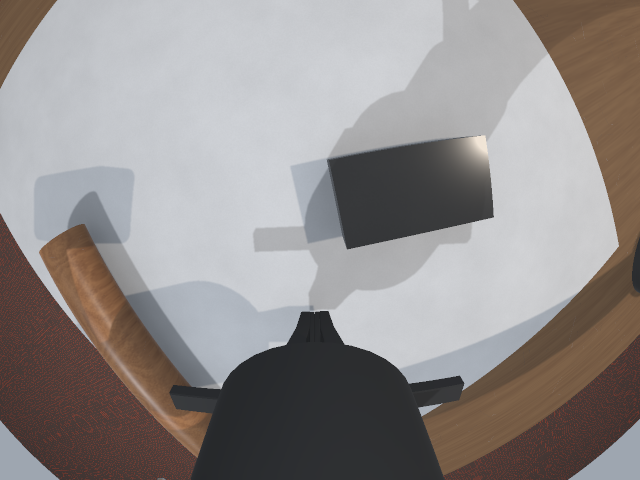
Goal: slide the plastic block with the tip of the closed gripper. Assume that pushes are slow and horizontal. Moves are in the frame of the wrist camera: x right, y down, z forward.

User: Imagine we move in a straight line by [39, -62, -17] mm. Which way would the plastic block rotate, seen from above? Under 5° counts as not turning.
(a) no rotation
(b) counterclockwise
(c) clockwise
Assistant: c

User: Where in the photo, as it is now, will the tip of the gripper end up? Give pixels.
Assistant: [393, 205]
